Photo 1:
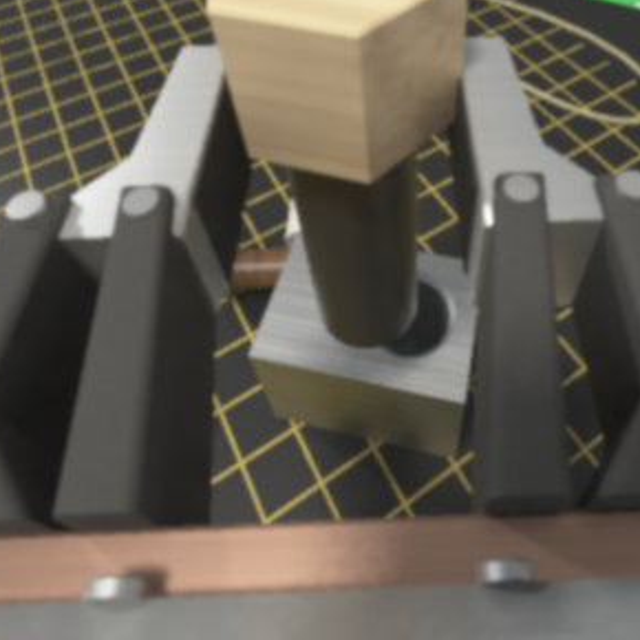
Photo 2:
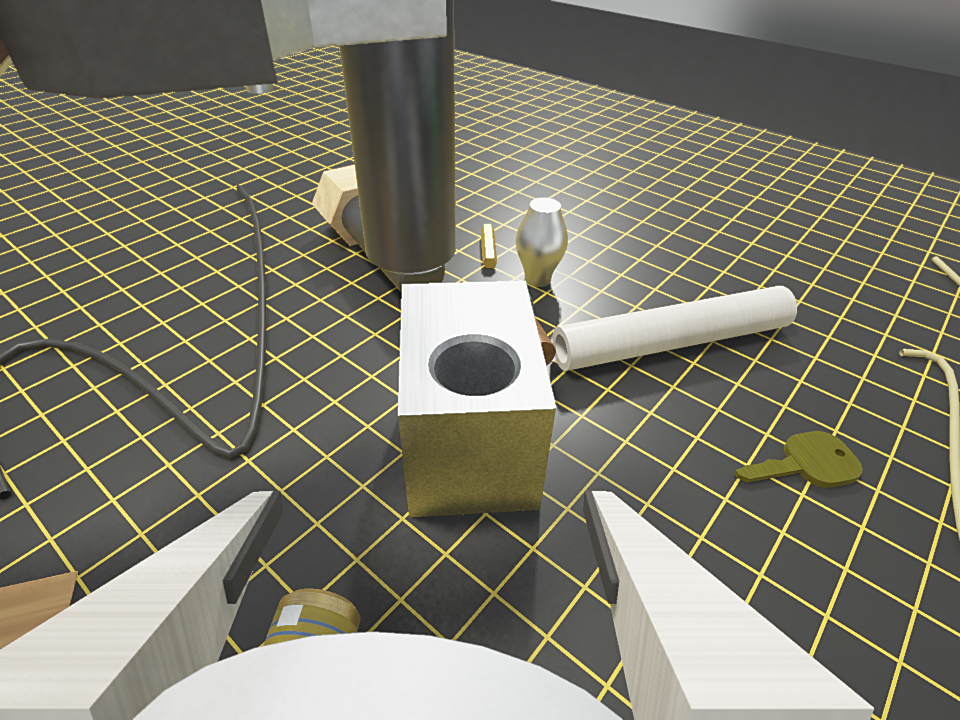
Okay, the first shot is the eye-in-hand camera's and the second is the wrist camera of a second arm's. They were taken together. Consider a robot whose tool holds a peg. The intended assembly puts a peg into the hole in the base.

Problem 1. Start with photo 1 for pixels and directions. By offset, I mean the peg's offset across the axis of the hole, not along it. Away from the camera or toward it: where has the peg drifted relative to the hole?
Toward it

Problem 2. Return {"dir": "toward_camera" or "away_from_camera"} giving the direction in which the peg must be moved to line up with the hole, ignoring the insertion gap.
{"dir": "away_from_camera"}

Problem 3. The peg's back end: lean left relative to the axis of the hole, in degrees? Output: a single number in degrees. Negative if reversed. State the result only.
0

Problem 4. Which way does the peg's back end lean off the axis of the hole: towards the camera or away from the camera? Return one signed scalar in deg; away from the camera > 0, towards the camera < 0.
0
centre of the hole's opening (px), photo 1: [409, 312]
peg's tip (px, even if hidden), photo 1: [368, 303]
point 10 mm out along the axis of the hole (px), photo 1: [409, 298]
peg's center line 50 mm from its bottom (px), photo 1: [356, 192]
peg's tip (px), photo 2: [411, 252]
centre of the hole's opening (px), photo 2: [474, 363]
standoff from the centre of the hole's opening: 40.0 mm
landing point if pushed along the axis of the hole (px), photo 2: [418, 350]
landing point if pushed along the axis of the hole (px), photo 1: [374, 363]
